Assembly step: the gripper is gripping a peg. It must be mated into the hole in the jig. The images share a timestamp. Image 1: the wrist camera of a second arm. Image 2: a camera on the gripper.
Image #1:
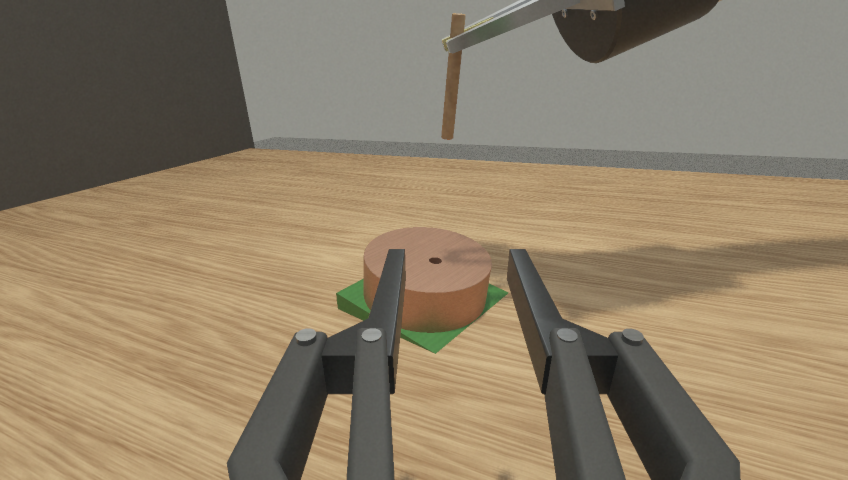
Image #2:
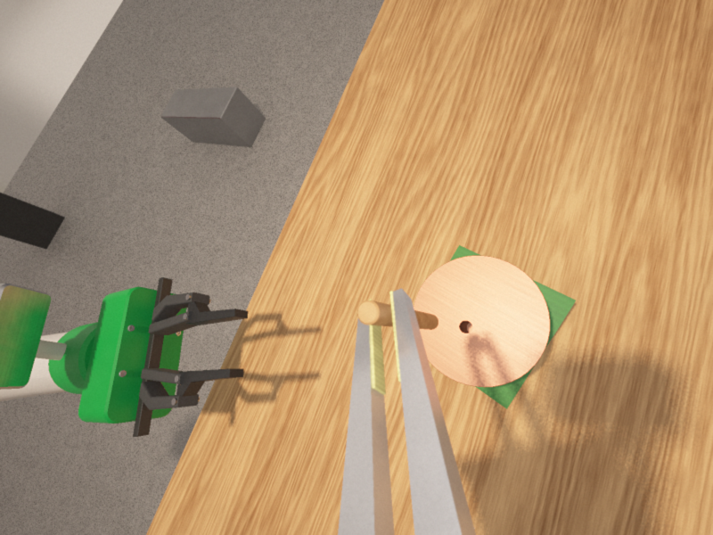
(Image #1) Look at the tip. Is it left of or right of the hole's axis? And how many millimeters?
0.0 mm
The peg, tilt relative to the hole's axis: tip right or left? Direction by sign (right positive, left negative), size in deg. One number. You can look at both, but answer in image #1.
0
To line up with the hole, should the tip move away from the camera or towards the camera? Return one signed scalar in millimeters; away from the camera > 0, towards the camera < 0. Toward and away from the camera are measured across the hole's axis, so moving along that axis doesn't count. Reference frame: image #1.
0.0
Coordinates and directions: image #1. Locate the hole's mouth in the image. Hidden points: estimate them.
[435, 260]
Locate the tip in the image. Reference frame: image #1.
[447, 138]
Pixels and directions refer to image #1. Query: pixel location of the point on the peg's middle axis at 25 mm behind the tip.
[451, 95]
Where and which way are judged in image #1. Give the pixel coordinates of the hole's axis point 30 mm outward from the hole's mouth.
[439, 222]
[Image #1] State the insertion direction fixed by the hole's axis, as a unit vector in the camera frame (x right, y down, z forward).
[-0.08, 0.88, 0.47]
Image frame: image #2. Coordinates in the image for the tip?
[431, 321]
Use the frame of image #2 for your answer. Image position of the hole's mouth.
[465, 326]
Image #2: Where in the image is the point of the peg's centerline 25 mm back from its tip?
[414, 319]
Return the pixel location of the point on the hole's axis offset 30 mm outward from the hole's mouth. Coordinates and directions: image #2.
[456, 325]
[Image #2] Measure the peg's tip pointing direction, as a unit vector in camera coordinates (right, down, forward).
[0.48, 0.19, 0.85]
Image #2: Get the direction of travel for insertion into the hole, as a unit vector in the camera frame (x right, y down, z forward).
[0.48, 0.19, 0.86]
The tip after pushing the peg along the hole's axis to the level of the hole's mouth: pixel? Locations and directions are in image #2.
[465, 326]
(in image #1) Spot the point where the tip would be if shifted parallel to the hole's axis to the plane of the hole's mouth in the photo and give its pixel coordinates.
[435, 260]
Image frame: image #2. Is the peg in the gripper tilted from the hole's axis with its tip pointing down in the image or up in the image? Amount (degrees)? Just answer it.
0°
